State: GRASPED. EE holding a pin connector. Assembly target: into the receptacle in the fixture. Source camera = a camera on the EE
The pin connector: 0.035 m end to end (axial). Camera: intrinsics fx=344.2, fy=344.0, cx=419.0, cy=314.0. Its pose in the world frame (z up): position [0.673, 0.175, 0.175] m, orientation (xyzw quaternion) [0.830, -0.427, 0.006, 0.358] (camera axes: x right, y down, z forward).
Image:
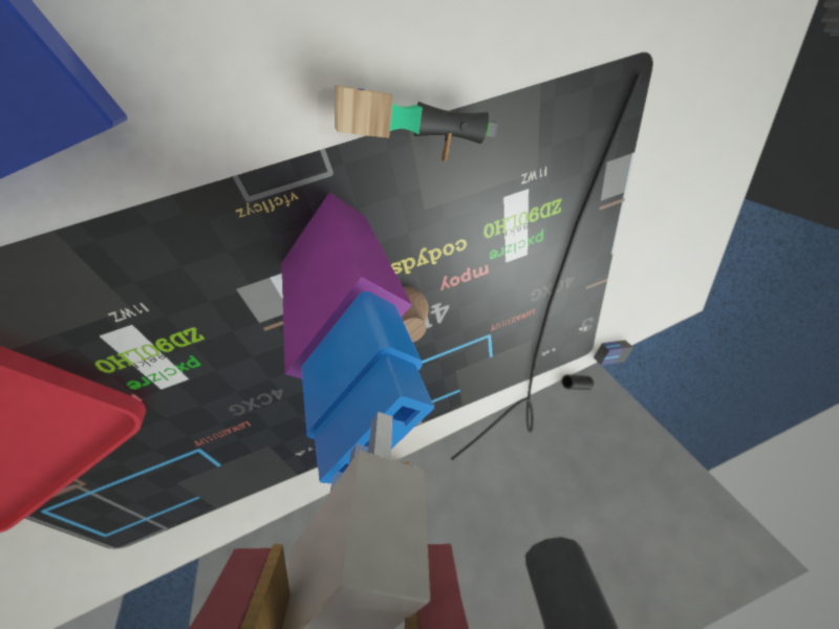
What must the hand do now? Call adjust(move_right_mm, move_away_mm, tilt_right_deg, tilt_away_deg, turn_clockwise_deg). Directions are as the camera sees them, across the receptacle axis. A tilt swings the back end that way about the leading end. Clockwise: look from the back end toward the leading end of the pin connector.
adjust(3.8, 5.3, 16, 7, 12)
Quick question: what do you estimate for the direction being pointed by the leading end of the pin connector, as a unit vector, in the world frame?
[0.10, -0.29, -0.95]
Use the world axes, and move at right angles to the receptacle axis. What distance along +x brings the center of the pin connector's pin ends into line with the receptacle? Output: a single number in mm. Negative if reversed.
-1.1
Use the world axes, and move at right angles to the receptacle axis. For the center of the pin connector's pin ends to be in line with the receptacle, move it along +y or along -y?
-y
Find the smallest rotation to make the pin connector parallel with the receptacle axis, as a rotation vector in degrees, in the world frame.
[17, 6, 0]
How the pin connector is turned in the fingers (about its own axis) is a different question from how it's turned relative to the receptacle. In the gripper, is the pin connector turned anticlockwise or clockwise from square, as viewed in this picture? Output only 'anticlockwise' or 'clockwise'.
clockwise
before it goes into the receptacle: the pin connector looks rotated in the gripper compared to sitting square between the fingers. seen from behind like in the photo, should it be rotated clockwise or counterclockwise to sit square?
counterclockwise
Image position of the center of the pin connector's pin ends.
(360,449)
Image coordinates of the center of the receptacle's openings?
(375,445)
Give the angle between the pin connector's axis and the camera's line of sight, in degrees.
53.4
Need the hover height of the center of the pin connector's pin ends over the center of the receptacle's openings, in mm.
3.1
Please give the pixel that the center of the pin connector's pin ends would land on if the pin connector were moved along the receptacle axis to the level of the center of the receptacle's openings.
(358,438)
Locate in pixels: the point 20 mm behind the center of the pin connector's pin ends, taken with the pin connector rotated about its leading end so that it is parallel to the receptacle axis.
(379,538)
